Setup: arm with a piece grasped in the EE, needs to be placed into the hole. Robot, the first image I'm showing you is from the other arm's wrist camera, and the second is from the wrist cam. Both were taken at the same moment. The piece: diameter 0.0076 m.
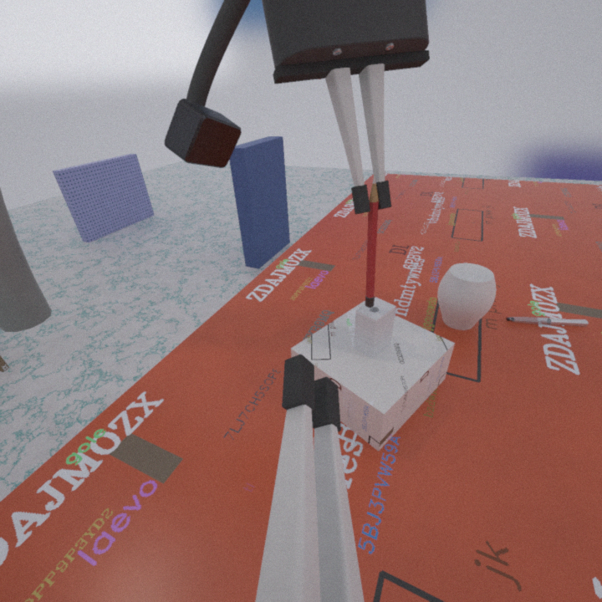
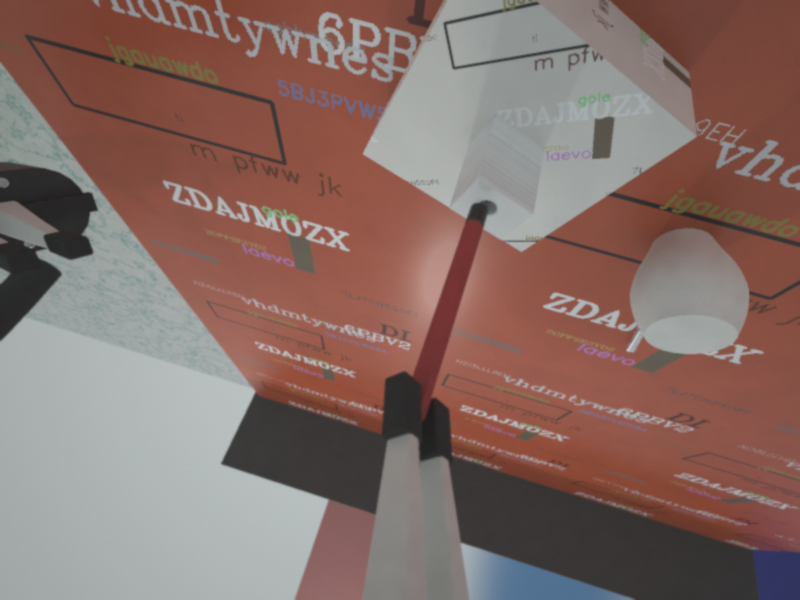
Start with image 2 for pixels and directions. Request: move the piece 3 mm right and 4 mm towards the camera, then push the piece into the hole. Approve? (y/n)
No. That move goes the wrong way. Swing the piece's tail end 3° right, pivoting on its leading end. Shift the piece 3 mm right and 4 mm away from the camera. Then slide it straight in.
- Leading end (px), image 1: (369, 305)
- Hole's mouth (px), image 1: (374, 308)
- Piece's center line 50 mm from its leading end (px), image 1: (371, 253)
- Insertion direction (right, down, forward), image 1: [0.04, 0.83, 0.55]
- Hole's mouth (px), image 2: (486, 208)
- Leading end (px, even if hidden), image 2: (479, 208)
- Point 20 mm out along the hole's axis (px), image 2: (478, 244)
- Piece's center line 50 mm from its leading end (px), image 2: (447, 306)
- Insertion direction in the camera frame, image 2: [0.27, -0.83, 0.49]
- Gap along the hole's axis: 4 mm
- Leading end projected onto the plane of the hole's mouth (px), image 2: (481, 200)
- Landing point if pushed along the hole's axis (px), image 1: (369, 310)
